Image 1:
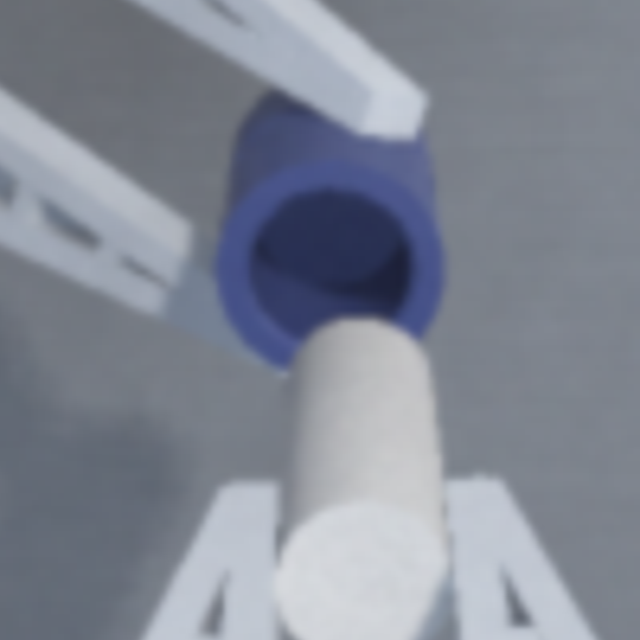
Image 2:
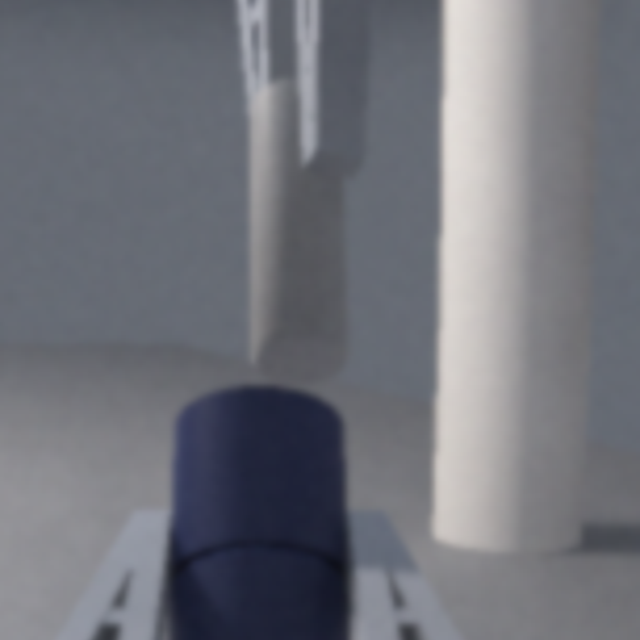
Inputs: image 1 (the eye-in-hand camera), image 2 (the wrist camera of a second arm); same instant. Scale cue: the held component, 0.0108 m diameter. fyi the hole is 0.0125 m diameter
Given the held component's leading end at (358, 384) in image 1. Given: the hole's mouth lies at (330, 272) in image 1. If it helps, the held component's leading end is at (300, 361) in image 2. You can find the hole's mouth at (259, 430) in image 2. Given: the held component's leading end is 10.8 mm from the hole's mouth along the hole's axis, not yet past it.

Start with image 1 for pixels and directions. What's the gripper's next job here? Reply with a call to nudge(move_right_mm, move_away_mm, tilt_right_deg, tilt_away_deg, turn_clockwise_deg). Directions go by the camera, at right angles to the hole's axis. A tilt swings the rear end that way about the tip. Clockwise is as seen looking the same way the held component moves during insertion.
nudge(-2.0, -5.3, 0, 0, 0)

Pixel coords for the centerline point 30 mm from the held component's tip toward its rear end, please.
(363, 546)

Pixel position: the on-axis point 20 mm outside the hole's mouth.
(330, 357)

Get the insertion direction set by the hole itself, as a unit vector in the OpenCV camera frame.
[0.03, -0.29, 0.96]

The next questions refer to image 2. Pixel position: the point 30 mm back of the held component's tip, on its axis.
(296, 148)

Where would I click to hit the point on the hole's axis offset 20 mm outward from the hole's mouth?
(259, 273)

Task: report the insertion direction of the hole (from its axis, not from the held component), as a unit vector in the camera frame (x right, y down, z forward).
[0.00, 0.84, -0.54]

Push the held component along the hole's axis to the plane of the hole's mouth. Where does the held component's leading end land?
(301, 448)

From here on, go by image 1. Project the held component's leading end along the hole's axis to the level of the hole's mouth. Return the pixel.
(357, 337)
